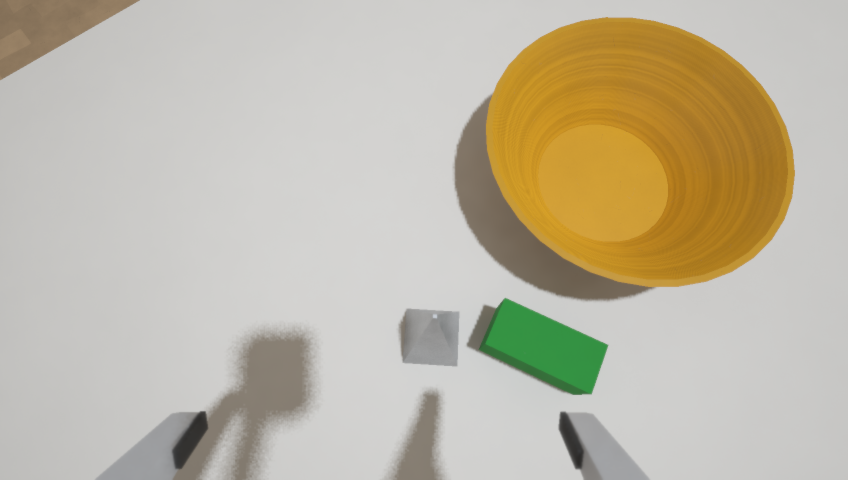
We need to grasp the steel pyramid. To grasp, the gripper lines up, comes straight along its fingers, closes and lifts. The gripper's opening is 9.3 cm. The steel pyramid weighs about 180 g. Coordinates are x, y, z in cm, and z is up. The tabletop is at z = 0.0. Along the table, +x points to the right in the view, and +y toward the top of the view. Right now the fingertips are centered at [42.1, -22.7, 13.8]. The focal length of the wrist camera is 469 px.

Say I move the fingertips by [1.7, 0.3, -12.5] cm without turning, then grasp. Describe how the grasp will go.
The fingers miss it, and close on air.
